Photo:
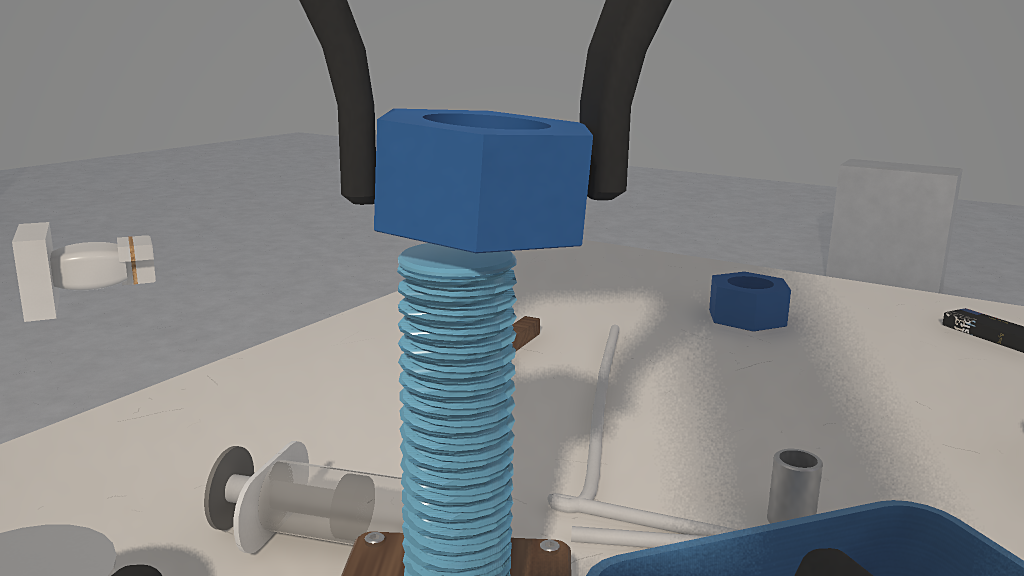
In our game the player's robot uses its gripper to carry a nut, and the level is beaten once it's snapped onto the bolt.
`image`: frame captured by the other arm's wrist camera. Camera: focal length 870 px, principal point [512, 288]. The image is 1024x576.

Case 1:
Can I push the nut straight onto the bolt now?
No. Swing the nut's upper end 3° left, pivoting on its bottom. Move the nut 4.5 mm left and 2.3 mm closer to the camera. Then slide it straight on.
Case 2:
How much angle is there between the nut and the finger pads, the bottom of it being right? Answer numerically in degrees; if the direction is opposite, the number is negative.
-3
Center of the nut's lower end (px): [480, 226]
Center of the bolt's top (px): [457, 254]
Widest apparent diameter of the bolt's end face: 111 px
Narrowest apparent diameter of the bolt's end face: 28 px
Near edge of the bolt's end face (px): [456, 269]
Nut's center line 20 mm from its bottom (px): [486, 123]
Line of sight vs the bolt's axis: 75°
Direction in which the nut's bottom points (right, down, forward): [-0.08, 0.96, 0.28]
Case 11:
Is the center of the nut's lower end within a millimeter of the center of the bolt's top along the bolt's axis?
No
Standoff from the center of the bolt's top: 5.1 mm
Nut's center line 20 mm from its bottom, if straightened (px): [480, 123]
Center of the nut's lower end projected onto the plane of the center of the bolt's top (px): [479, 251]
